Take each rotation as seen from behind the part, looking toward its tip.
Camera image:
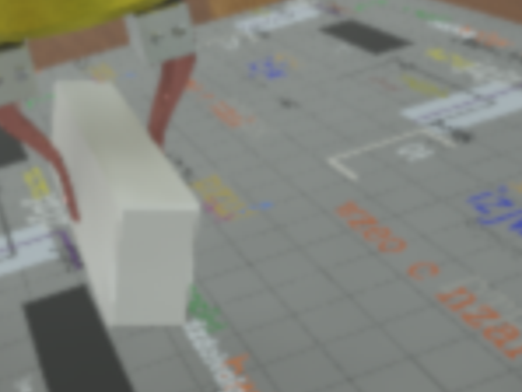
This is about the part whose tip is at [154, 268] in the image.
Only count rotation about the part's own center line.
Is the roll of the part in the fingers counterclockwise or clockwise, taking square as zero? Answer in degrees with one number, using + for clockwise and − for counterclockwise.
-18
